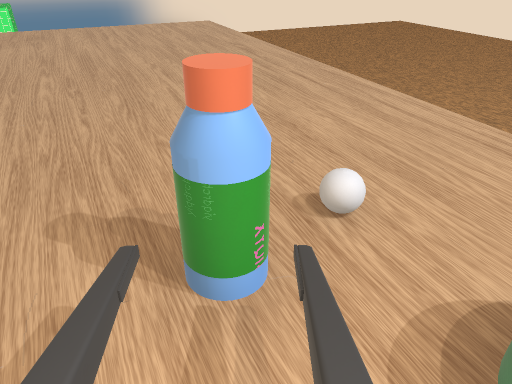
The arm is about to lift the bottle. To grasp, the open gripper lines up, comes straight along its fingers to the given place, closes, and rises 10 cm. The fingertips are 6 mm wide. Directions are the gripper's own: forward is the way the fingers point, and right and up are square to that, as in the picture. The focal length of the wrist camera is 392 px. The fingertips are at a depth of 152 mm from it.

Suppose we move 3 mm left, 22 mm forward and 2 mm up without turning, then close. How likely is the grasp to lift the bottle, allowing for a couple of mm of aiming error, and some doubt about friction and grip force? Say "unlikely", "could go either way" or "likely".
unlikely

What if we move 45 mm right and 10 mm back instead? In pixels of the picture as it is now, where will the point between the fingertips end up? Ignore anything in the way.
[337, 267]

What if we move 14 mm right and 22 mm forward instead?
[252, 217]
